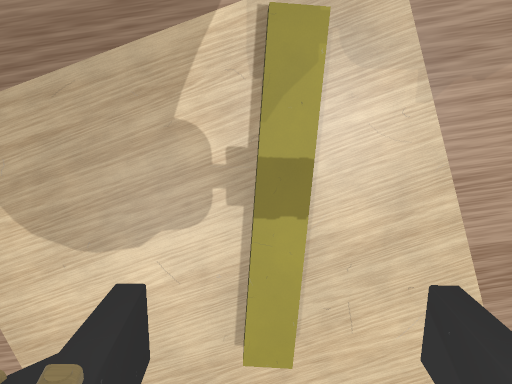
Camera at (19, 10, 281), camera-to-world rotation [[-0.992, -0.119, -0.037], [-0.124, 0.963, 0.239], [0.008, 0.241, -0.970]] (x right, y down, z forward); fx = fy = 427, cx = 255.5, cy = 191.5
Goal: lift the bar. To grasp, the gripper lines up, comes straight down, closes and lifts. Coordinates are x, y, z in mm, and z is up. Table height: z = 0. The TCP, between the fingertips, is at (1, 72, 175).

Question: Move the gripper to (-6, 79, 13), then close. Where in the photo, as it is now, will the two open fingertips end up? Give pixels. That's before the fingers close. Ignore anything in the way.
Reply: (218, 199) and (337, 200)

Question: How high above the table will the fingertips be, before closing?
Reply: 13 mm

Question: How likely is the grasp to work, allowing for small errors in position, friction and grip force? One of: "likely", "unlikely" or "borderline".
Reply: likely

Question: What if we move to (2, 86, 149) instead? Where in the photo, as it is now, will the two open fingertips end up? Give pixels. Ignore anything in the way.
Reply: (160, 317) and (384, 318)

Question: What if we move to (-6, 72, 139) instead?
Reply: (192, 272) and (406, 273)

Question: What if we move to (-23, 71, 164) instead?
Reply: (238, 308) and (490, 309)
